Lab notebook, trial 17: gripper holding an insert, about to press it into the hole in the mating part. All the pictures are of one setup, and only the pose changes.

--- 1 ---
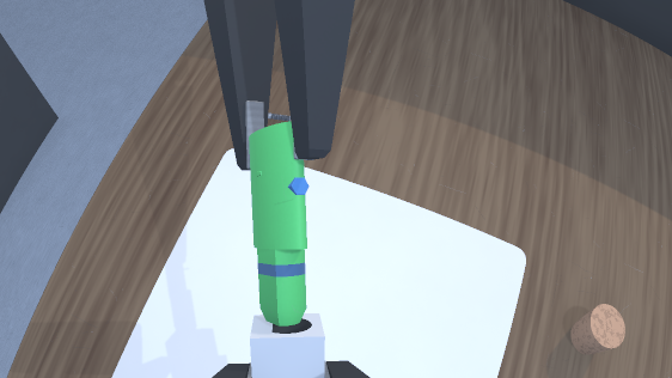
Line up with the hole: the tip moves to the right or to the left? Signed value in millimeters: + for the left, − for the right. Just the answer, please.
-1.4

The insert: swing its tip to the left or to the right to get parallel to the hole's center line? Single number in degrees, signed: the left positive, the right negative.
1

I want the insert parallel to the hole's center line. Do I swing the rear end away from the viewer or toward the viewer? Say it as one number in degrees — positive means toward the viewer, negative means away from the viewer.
7

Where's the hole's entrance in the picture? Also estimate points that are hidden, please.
(287, 324)

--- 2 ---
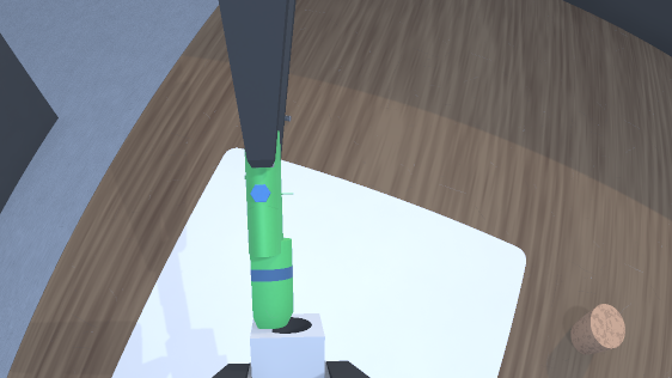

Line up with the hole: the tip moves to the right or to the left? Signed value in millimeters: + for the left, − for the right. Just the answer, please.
-5.0

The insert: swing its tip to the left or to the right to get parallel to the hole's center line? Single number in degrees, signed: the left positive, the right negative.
0

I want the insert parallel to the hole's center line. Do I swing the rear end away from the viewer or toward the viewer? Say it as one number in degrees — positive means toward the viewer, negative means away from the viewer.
3

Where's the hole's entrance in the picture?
(287, 324)

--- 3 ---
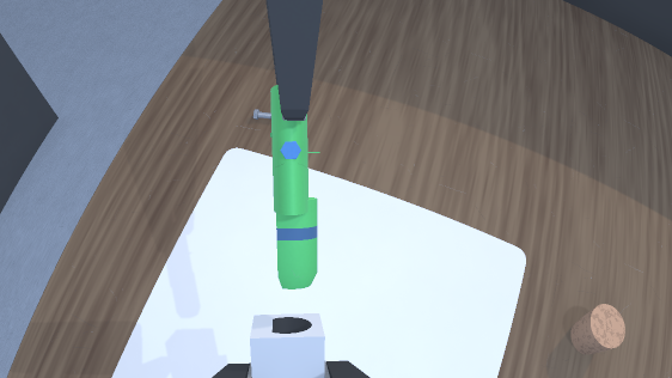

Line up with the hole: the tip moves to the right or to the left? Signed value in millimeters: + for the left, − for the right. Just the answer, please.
1.9

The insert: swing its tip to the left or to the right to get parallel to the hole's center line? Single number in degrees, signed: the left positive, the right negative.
0

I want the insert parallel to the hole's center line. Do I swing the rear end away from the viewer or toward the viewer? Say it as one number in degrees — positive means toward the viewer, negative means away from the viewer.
0

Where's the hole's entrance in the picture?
(287, 324)

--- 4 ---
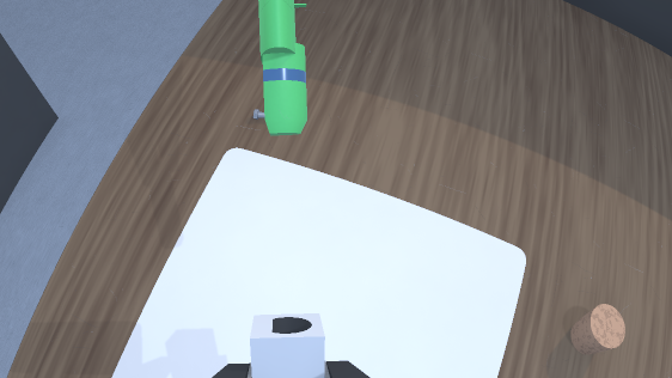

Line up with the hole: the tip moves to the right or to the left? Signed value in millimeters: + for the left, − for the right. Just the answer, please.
0.0

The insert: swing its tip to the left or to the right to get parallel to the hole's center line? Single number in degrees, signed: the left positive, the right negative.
0

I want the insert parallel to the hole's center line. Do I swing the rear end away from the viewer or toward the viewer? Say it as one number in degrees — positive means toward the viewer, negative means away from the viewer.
0

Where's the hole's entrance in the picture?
(287, 324)
